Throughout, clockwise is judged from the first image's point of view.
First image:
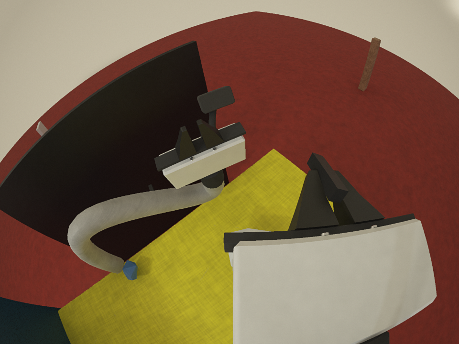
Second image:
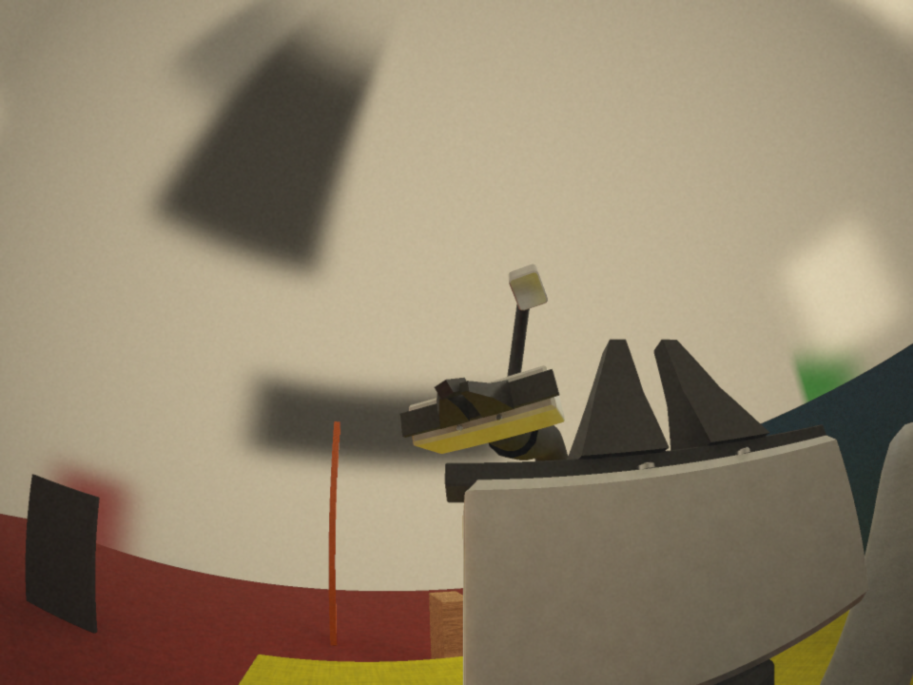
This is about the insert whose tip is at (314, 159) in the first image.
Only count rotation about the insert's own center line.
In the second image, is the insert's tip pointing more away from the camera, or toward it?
toward
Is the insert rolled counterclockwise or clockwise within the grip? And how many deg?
clockwise, 15.8°
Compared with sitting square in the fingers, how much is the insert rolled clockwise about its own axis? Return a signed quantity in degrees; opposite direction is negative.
15.8
